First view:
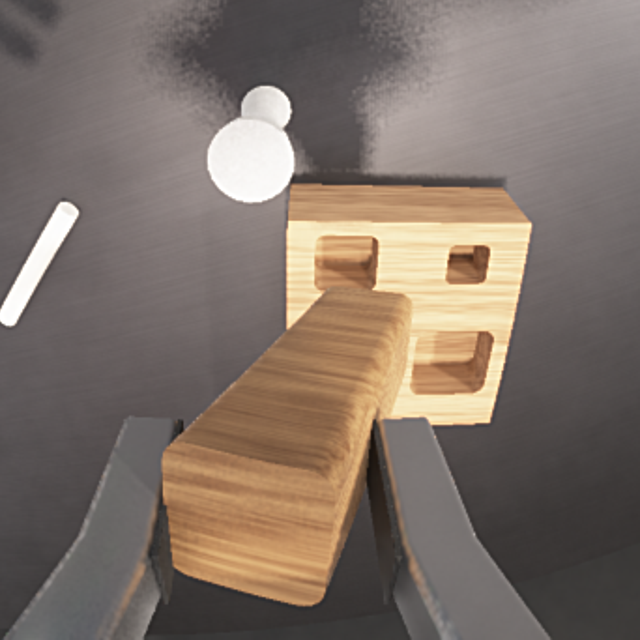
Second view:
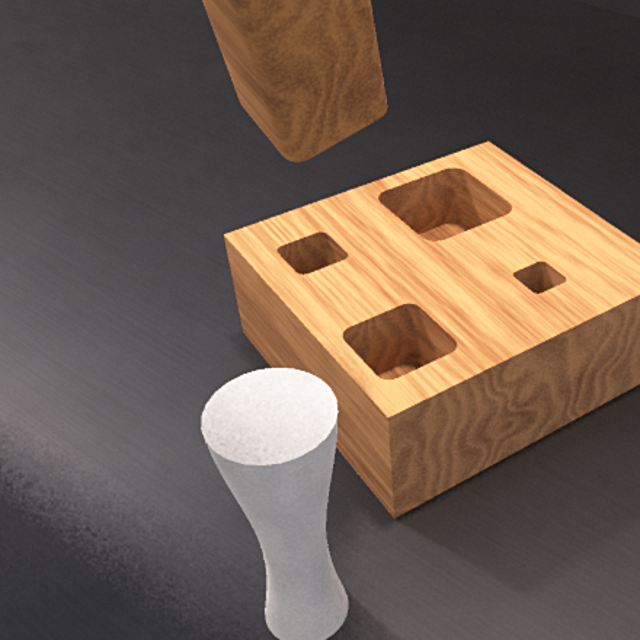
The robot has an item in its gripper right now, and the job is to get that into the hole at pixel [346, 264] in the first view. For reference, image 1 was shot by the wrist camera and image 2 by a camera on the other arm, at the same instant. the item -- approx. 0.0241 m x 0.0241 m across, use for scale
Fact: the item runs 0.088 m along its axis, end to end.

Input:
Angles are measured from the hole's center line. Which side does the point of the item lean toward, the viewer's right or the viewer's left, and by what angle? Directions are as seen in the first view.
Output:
The viewer's right, 13°
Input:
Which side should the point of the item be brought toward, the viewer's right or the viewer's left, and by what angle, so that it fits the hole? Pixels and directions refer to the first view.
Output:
The viewer's left, 13°
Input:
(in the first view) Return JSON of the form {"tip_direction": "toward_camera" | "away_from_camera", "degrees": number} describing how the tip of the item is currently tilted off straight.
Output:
{"tip_direction": "away_from_camera", "degrees": 17}
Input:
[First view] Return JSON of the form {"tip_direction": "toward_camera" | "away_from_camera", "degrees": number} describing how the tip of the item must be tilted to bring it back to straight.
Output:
{"tip_direction": "toward_camera", "degrees": 17}
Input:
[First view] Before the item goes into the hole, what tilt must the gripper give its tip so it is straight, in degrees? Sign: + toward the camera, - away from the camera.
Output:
+17°
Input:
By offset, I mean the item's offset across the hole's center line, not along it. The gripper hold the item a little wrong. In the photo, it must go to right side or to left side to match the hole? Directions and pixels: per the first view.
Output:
Left side
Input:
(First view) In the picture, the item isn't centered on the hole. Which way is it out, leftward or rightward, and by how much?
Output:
Rightward, 3 mm
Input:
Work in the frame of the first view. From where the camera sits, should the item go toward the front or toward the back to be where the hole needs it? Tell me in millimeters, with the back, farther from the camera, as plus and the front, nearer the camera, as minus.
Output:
+17 mm
